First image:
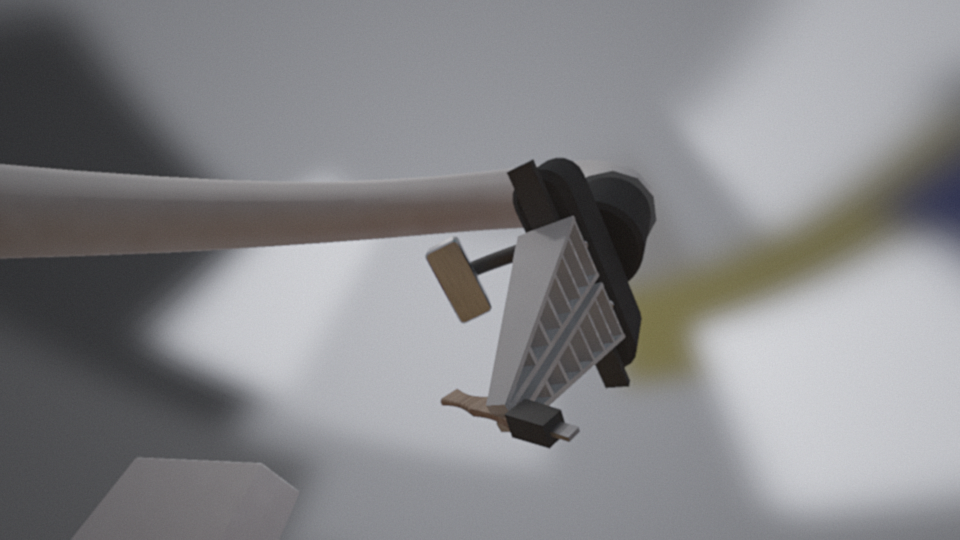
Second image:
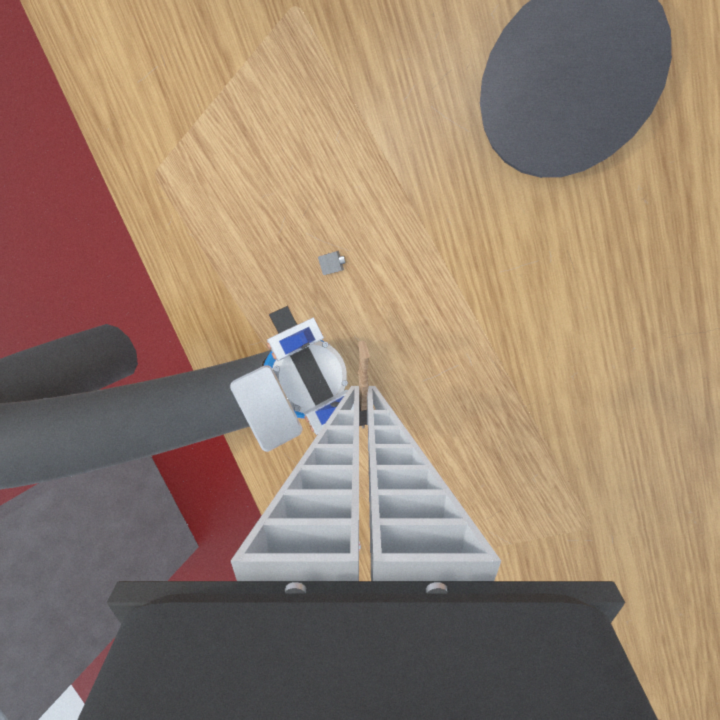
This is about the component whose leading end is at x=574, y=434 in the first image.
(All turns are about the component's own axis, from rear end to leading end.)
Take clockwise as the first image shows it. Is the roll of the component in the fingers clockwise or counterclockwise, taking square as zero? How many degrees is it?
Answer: 12.1° clockwise
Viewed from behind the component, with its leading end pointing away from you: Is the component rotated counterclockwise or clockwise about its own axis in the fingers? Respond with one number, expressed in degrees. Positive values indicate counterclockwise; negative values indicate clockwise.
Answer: +12.1
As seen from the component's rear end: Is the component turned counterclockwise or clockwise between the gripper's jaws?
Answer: Counterclockwise
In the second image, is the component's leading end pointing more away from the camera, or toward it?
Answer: Away
